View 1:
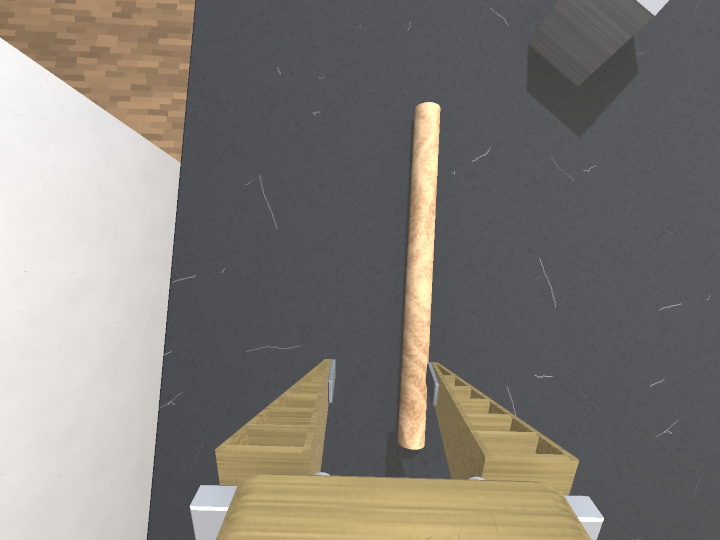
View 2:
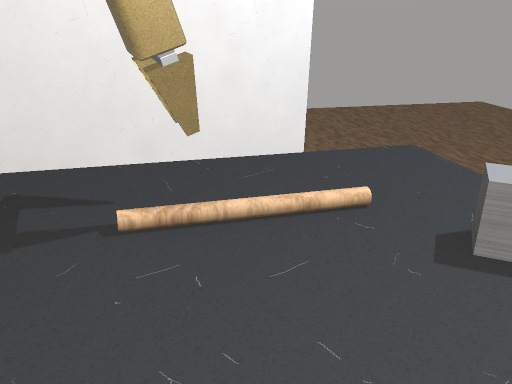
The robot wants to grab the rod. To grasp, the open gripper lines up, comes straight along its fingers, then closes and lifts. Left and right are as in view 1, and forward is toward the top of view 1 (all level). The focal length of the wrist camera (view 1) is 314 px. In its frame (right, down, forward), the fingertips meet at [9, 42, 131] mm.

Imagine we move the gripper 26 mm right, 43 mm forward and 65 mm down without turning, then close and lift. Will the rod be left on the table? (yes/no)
no

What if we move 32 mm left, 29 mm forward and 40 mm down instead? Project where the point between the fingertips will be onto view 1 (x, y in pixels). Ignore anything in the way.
[316, 298]

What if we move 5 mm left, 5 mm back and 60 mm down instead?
[366, 353]
